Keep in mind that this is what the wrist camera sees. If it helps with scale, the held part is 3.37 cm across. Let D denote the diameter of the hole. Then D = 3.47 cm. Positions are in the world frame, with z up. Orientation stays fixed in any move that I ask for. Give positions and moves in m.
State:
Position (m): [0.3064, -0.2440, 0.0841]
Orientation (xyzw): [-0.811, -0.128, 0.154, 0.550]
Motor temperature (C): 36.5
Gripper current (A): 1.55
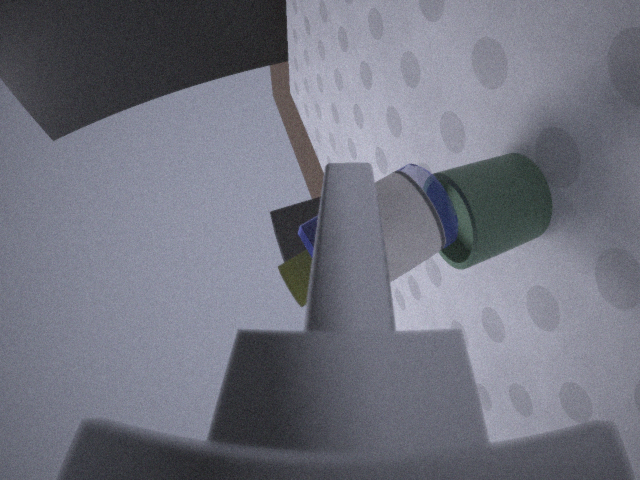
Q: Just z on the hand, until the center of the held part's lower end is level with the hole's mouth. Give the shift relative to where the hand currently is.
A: [0.0000, 0.0000, -0.0070]
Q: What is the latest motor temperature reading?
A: 36.5 C
